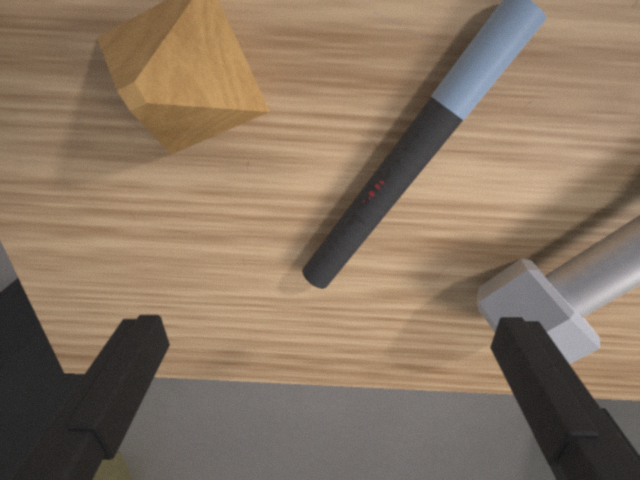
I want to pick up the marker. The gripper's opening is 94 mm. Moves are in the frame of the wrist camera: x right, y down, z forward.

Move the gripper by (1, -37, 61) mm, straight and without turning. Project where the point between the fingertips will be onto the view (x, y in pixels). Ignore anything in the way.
(328, 216)

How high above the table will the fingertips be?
13 mm

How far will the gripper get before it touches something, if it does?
All the way

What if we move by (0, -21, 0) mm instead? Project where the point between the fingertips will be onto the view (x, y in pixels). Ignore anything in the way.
(328, 258)

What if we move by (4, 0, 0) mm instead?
(343, 331)

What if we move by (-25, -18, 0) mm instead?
(240, 269)

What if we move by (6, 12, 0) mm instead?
(350, 371)
